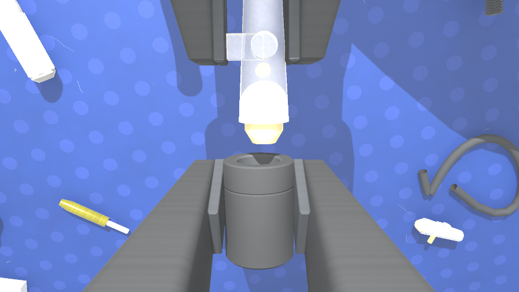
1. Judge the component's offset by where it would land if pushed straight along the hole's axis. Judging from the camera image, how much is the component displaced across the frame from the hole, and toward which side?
1 mm toward the right
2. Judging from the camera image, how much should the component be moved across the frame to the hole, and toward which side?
1 mm toward the left
